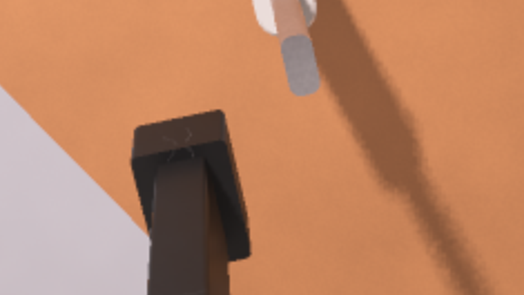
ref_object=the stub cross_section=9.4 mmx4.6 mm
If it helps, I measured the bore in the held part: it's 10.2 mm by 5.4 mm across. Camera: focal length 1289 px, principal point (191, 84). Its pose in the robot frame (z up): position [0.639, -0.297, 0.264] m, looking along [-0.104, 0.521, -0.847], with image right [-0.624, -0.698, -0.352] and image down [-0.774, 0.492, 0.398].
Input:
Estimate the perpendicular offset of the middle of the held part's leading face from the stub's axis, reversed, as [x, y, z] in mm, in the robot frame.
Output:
[-0.2, -19.3, -6.8]
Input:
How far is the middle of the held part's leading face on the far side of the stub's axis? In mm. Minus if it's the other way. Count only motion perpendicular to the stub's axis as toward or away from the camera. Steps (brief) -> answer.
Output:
Leading end at (191, 174), stub at (300, 65)
Gap along the axis ≈ 10.2 mm
Pushed straight on, it lands at (191, 146)
Its miss has a component of 67.7 px to the far side
Scale that way ≈ 6.32 px/mm
Offset = 67.7 / 6.32 = 10.7 mm
So: 10.7
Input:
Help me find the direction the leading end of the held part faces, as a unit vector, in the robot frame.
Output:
[0.17, 0.32, -0.93]
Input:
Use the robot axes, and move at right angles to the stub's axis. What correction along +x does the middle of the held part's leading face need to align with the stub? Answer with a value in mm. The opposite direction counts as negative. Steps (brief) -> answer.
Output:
Move right ≈ 17.4 mm, along [-0.53, -0.77, -0.36]
Move to the far side ≈ -10.7 mm, along [-0.83, 0.55, 0.04]
x: 17.4 × -0.53 + -10.7 × -0.83 = -0.3 mm
So: -0.3
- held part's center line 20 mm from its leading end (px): (191, 237)
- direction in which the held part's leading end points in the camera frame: [0.00, -0.34, 0.94]
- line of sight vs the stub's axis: 20 degrees
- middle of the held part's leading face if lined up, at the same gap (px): (306, 89)
